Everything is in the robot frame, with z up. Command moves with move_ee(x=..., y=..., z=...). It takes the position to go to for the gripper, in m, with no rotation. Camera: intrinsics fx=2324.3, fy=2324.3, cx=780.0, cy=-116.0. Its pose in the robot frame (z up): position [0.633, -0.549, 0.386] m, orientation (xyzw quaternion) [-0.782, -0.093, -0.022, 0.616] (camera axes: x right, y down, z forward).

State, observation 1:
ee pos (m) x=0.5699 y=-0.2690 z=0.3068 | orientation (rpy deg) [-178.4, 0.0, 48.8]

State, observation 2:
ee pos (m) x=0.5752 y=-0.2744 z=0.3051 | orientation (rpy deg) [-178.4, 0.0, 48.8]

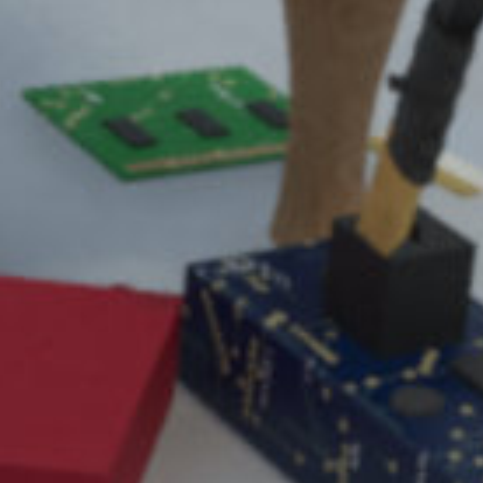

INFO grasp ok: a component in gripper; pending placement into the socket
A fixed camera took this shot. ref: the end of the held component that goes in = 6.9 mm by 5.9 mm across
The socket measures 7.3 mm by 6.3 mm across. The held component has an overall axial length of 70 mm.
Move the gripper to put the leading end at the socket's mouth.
move_ee(x=0.5749, y=-0.2619, z=0.3015)
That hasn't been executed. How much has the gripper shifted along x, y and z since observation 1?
x=0.0053 y=-0.0054 z=-0.0017
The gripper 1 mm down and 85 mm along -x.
move_ee(x=0.4902, y=-0.2744, z=0.3041)
